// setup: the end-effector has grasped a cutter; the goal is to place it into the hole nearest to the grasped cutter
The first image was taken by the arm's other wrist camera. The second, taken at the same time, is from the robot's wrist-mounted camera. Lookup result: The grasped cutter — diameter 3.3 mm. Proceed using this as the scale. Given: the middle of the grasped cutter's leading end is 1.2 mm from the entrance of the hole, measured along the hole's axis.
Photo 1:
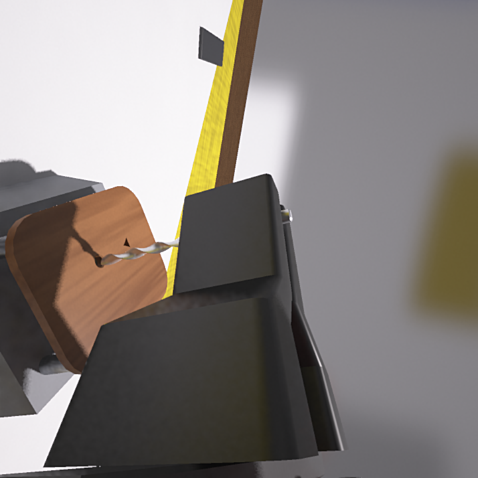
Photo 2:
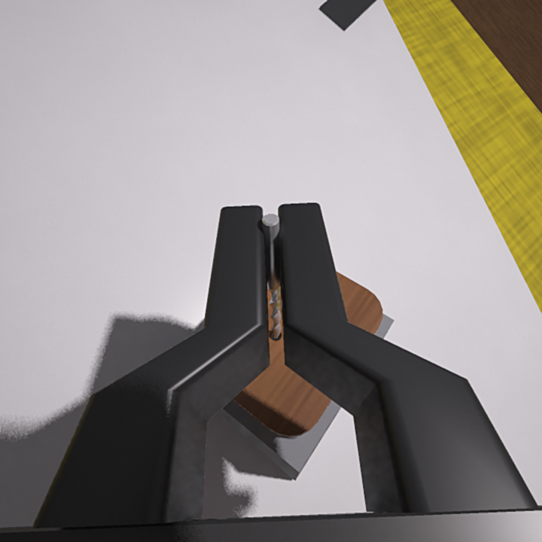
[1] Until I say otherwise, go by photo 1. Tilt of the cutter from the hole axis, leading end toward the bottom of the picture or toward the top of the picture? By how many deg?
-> 0°
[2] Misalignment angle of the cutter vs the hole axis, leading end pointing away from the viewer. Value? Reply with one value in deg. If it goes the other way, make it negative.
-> 0
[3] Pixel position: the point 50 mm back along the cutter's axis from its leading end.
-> (266, 221)
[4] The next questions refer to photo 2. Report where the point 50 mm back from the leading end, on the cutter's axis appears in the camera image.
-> (271, 239)
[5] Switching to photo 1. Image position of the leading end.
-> (103, 260)
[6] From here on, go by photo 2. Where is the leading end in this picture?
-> (276, 334)
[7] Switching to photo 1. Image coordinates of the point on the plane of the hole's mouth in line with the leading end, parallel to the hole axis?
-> (100, 261)
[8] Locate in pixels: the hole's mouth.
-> (99, 261)
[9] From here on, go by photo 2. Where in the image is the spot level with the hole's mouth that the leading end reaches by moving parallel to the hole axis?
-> (276, 335)
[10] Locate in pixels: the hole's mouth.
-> (275, 335)
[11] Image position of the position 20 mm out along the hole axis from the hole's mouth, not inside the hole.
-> (274, 307)
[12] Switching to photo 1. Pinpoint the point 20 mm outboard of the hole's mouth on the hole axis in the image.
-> (158, 246)
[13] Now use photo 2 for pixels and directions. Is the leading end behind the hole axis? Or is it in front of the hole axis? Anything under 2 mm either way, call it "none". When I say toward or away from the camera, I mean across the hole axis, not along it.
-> none
